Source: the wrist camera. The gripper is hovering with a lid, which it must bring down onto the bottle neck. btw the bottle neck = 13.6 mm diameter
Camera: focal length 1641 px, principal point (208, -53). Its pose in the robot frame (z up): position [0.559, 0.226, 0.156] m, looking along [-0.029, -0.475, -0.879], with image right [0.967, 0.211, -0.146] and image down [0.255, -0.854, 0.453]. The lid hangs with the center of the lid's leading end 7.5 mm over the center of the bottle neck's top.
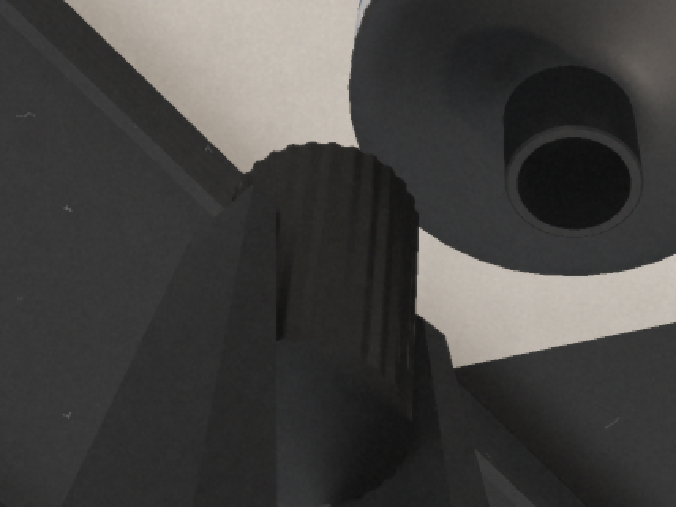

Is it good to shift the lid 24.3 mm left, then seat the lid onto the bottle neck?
Not yet. That move goes the wrong way. Shift the lid 24.3 mm right. Then guide it straight on.
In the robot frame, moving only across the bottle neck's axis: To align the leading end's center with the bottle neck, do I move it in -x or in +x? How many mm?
+x, 23.4 mm
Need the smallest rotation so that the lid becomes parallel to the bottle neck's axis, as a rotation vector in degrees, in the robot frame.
[0, -1, 0]
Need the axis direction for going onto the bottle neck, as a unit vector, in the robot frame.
[0.00, 0.00, -1.00]
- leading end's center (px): (324, 219)
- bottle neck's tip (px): (573, 184)
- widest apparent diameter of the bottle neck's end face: 139 px
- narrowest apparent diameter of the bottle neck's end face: 112 px
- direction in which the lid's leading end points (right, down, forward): [0.13, -0.46, 0.88]
